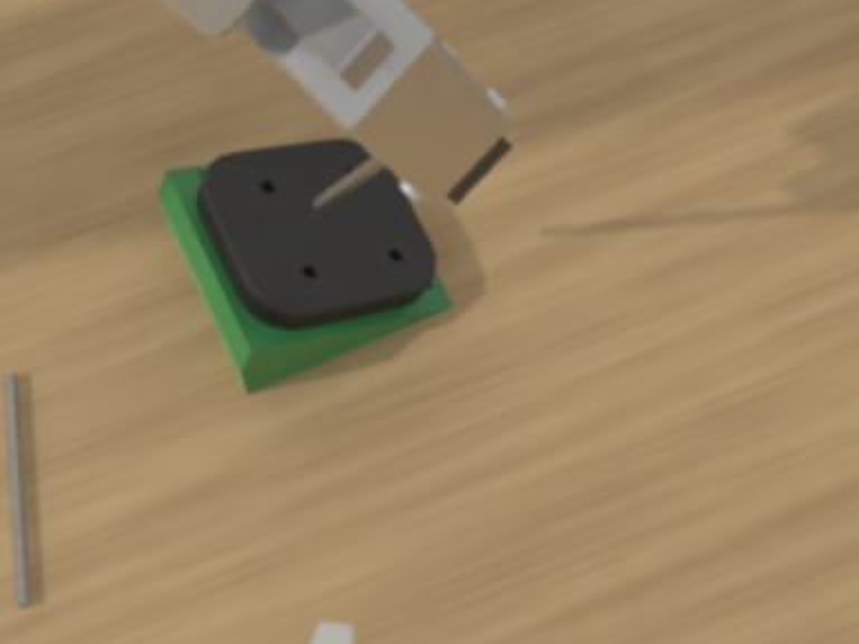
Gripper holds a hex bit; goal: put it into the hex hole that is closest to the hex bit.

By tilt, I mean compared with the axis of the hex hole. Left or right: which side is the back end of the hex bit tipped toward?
Right

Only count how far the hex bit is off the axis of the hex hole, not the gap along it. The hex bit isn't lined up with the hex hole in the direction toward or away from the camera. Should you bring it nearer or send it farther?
Nearer

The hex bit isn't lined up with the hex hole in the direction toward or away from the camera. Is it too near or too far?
Too far

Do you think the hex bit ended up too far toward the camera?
No

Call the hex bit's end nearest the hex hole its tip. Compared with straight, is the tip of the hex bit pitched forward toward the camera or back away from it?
The tip is pitched back away from the camera.

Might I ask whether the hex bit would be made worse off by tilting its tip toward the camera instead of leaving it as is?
No

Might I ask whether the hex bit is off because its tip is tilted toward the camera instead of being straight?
No

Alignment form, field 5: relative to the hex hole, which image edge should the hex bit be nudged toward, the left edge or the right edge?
Right edge

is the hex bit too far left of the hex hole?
yes
